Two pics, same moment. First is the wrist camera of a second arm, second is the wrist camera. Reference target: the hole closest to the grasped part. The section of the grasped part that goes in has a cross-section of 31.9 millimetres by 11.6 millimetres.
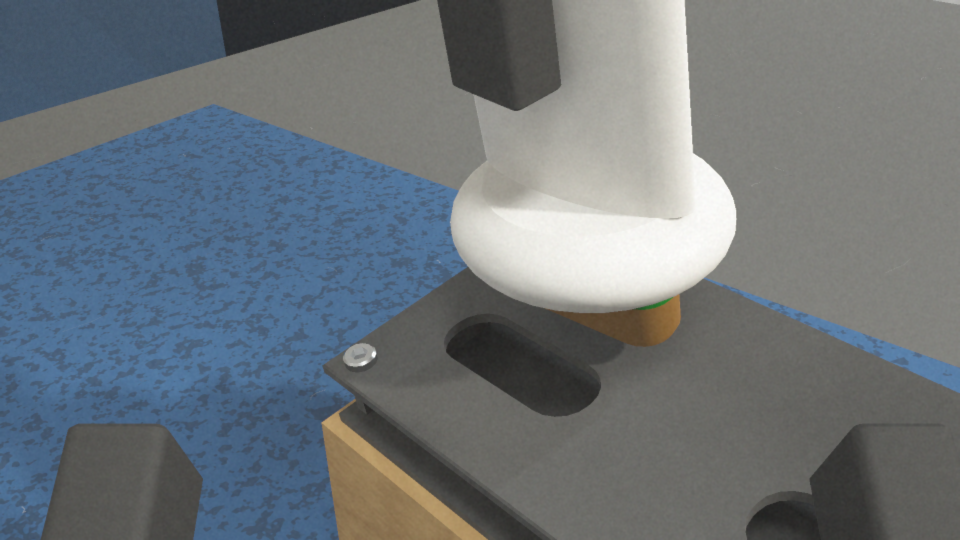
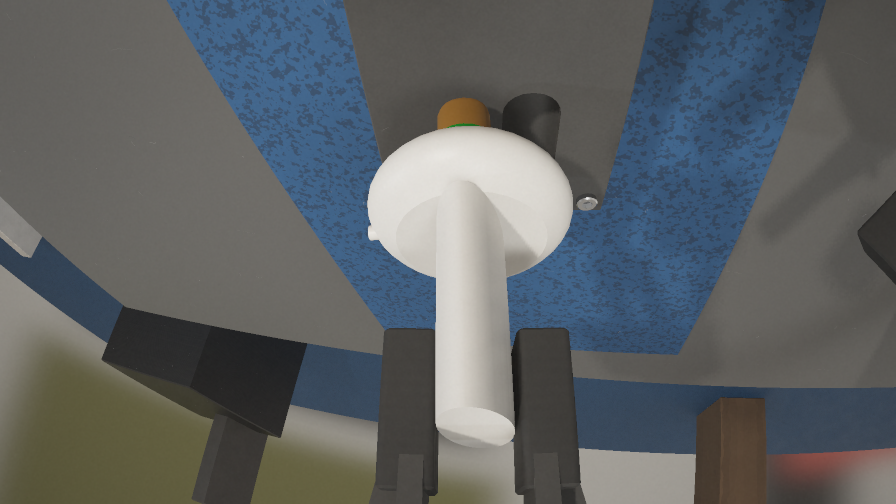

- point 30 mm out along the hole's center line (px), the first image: [496, 227]
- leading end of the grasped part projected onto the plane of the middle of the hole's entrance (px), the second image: [468, 127]

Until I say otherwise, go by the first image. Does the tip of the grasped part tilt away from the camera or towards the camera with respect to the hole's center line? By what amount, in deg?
towards, 0.6 deg

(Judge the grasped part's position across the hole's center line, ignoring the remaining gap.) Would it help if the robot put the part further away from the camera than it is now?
No

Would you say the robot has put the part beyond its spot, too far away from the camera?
Yes

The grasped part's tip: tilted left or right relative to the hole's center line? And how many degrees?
right, 1.7 deg

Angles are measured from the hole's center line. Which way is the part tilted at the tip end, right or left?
Right
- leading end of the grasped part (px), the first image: [600, 307]
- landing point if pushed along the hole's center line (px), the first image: [602, 331]
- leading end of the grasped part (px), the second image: [468, 144]

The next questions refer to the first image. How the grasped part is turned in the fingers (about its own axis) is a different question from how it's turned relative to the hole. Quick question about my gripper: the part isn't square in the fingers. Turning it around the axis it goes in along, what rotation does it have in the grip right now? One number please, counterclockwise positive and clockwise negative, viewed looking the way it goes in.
7.0°

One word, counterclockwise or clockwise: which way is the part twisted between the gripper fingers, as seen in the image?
counterclockwise
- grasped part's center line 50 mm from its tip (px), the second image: [475, 344]
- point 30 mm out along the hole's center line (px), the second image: [540, 242]
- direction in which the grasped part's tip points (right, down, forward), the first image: [0.18, 0.79, 0.59]
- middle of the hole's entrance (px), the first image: [519, 361]
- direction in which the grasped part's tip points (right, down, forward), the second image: [-0.02, -0.86, 0.51]
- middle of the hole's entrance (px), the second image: [529, 144]
